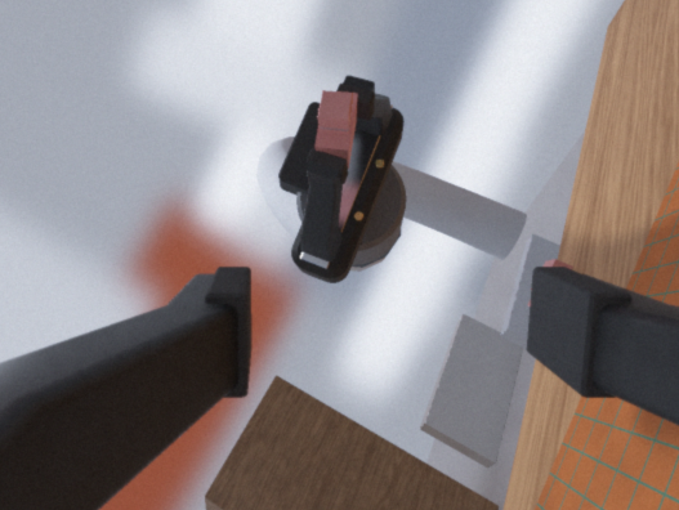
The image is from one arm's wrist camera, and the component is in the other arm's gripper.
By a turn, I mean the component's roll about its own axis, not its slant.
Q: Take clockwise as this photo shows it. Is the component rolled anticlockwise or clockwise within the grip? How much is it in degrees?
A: anticlockwise, 13°
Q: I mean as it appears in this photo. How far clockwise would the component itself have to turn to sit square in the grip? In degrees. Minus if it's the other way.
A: +13
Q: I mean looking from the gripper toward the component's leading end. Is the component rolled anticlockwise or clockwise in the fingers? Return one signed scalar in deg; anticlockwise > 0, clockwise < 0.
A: -13
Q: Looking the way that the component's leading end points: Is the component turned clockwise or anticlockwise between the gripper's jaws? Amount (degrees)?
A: clockwise, 13°
